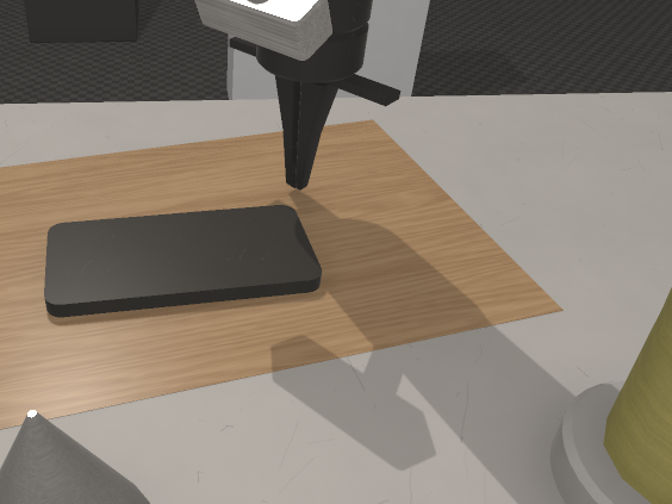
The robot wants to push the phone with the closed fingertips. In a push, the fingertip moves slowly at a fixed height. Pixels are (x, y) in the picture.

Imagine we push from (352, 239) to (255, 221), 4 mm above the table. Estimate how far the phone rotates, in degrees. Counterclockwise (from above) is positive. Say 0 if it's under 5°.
14
